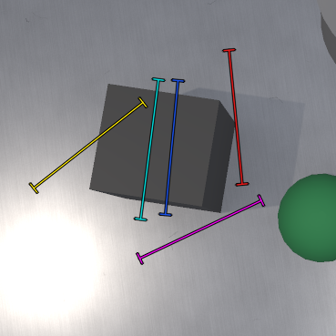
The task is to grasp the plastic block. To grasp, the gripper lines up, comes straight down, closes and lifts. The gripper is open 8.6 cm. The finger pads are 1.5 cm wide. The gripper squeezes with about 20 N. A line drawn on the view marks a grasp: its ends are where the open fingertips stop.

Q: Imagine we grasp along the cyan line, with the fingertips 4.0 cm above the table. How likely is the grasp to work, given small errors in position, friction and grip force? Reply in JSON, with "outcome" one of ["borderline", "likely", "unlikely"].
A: {"outcome": "likely"}
